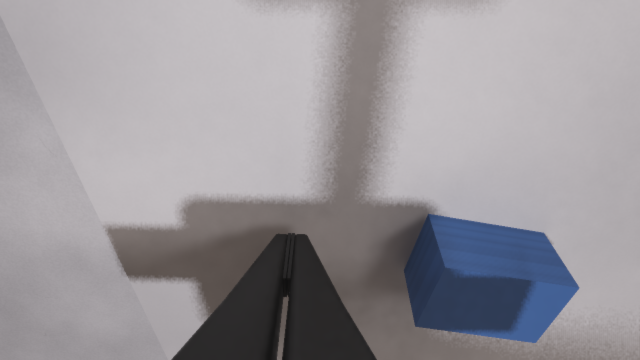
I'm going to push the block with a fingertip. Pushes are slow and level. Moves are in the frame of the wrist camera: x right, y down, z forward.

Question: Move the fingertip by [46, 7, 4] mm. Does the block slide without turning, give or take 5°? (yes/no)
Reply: yes

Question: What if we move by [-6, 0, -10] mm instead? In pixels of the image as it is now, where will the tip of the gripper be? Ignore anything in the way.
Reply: [270, 246]
